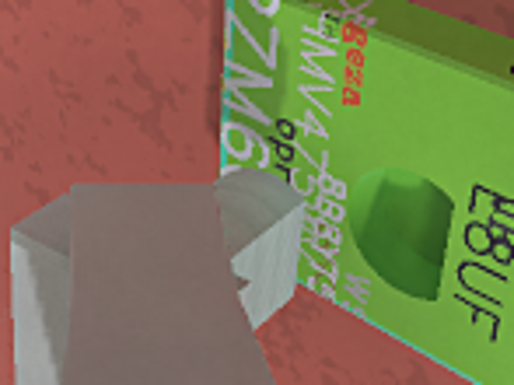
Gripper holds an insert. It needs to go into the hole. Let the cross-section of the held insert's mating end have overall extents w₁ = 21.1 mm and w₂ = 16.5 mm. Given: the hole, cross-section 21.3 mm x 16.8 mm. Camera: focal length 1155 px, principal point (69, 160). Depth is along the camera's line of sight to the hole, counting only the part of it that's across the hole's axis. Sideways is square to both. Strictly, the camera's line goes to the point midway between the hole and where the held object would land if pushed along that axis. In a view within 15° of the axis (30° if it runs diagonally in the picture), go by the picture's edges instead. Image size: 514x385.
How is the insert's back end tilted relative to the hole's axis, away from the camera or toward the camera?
Toward

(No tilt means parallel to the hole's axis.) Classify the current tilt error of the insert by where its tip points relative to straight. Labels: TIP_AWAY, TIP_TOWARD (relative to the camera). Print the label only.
TIP_AWAY

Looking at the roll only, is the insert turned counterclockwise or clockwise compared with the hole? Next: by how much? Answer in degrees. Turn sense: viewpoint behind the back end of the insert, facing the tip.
0°

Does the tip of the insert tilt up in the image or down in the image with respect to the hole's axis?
Up

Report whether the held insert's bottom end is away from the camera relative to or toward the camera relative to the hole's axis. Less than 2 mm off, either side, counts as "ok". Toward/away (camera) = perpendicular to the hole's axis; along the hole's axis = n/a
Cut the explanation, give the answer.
Away

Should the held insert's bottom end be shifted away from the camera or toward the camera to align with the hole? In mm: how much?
Toward, 11.4 mm

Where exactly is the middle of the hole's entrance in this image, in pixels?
(408, 234)

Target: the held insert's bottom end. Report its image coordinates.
(266, 231)

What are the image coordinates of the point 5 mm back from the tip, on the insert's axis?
(247, 246)

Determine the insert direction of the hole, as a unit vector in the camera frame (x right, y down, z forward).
[0.74, -0.40, 0.54]

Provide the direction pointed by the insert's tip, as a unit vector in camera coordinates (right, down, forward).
[0.66, -0.40, 0.64]

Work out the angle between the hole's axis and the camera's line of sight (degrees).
45°

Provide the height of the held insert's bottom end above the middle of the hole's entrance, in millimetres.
11.6 mm

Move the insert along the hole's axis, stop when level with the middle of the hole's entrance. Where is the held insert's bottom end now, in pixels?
(315, 199)
